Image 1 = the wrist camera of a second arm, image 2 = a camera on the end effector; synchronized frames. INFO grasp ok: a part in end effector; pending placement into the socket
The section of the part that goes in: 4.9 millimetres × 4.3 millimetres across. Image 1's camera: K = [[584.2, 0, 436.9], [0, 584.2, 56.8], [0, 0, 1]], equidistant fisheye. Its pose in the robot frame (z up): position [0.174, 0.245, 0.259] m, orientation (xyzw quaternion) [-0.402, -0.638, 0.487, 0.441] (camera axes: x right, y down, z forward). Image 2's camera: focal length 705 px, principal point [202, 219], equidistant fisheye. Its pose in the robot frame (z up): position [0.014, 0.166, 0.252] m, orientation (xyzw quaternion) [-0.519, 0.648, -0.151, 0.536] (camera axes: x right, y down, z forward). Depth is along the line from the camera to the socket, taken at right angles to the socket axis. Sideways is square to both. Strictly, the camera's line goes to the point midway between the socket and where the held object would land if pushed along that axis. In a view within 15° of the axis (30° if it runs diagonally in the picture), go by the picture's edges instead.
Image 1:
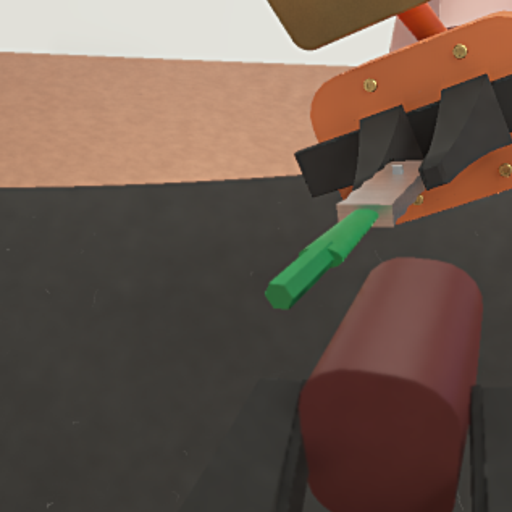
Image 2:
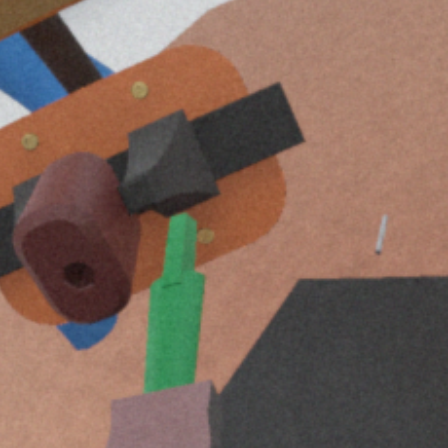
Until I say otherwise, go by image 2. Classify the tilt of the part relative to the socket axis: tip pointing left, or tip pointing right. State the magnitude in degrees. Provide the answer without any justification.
1° right
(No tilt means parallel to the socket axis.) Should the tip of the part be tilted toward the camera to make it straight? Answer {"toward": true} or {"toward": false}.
{"toward": false}
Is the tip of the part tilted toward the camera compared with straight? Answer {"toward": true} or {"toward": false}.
{"toward": true}
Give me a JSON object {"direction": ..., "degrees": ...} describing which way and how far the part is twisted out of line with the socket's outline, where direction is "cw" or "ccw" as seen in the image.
{"direction": "cw", "degrees": 7}
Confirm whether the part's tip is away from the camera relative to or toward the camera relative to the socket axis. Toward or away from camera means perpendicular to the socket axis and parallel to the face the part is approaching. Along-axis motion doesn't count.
Toward
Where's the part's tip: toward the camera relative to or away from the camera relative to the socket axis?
Toward
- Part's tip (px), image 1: [278, 296]
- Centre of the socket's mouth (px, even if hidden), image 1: [416, 335]
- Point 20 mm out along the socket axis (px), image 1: [438, 270]
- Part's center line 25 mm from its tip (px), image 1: [339, 239]
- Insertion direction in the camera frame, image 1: [-0.15, 0.12, -0.98]
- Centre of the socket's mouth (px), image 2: [78, 276]
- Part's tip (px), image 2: [182, 225]
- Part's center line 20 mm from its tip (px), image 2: [176, 300]
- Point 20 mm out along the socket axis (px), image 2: [59, 345]
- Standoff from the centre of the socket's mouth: 1.5 mm
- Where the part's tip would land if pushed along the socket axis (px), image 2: [182, 221]
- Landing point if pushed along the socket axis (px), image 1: [274, 301]
